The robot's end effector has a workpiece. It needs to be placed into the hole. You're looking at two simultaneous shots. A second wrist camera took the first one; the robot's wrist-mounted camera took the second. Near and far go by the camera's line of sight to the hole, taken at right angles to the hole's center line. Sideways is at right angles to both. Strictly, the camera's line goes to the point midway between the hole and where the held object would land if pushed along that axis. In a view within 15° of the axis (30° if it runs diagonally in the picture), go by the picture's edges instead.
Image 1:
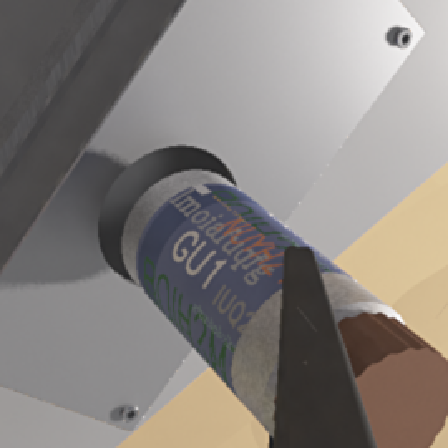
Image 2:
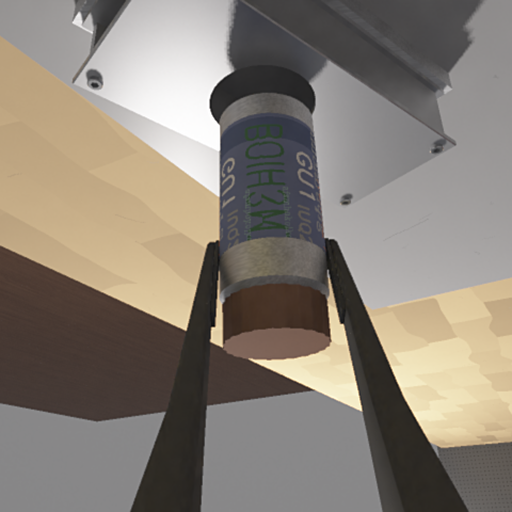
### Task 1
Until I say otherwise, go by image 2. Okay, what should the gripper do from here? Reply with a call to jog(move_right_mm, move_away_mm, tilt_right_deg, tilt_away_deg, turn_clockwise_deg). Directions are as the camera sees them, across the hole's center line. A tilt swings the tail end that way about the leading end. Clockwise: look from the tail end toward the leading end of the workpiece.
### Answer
jog(-0.9, 1.1, 0, 0, 0)
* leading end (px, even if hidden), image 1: (182, 231)
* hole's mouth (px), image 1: (171, 220)
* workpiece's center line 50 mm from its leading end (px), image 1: (298, 341)
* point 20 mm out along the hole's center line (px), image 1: (210, 257)
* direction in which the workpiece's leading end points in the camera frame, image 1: [-0.51, -0.51, 0.69]
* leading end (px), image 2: (265, 121)
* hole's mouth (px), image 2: (262, 105)
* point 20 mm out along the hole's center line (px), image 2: (264, 152)
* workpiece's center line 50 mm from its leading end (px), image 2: (272, 255)
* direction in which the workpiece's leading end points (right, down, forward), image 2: [-0.03, -0.90, 0.44]
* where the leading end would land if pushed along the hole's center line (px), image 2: (265, 103)
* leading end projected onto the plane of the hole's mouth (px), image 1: (167, 217)
